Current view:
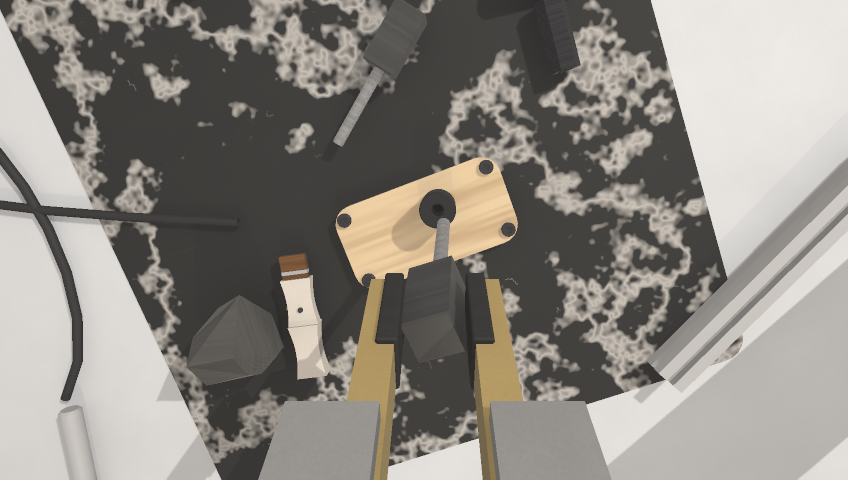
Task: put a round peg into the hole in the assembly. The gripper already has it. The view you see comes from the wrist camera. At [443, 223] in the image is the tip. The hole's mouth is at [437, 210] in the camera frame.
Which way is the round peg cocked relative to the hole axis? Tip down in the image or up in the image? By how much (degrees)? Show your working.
Tip at [443, 223]
50 mm back along its center line: [436, 301]
If it were straight, that would be at [441, 247]
The difference has a component of 56.3 px down in the image
At about 3.29 px/mm, that's 56.3 / 3.29 = 17.1 mm
Its rear end leans asin(17.1 / 50) = 20° that way, so its tip points up in the image
Answer: up, 20 deg

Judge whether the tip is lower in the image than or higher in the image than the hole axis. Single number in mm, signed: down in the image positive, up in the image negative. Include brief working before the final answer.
Tip at [443, 223], hole at [437, 210]
Gap along the axis ≈ 27.0 mm
Pushed straight in, it lands at [444, 214]
Its miss has a component of 4.4 px down in the image
Scale that way ≈ 2.28 px/mm
Offset = 4.4 / 2.28 = 1.9 mm
Answer: 1.9
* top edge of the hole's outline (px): [437, 204]
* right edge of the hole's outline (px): [443, 210]
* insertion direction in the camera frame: [0.03, -0.18, 0.98]
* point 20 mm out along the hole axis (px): [436, 216]
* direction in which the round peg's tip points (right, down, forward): [0.06, -0.50, 0.86]
